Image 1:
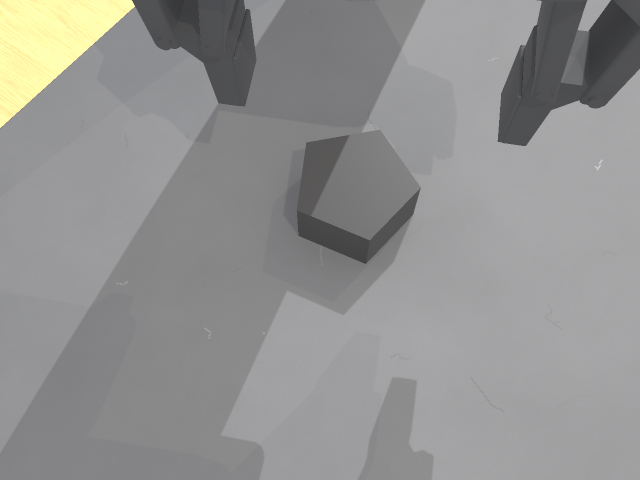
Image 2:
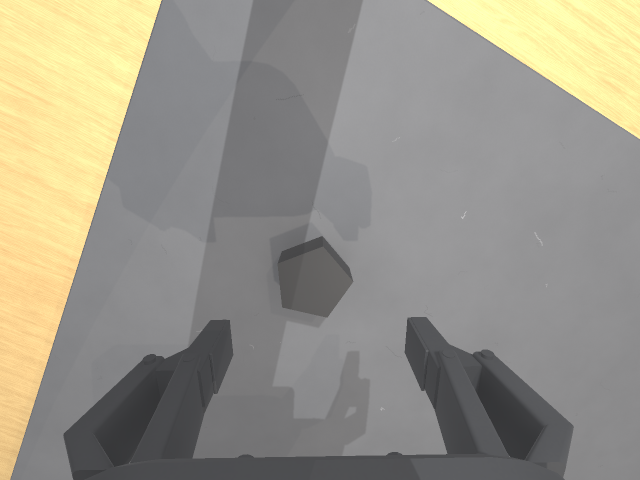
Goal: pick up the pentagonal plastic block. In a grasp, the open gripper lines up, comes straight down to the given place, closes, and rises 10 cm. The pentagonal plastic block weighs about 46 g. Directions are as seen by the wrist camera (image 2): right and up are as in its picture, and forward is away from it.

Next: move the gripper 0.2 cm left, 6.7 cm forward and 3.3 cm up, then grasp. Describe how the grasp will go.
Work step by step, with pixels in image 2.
Open fingertips: [256, 262] and [376, 260]
Their height above the table: 1.5 cm
Way in: clear.
The fingers overlap it by 1.2 cm from their tips.
Width at the pads: 5.0 cm
Once gripped, the pads press on it about 20° from head-on.
Weight: about 46 g
Center of mass: [312, 276], 1.2 cm horizontally from the middle of where it's gripped
The pads can hold that.
Answer: It's held firmly, and lifts cleanly.
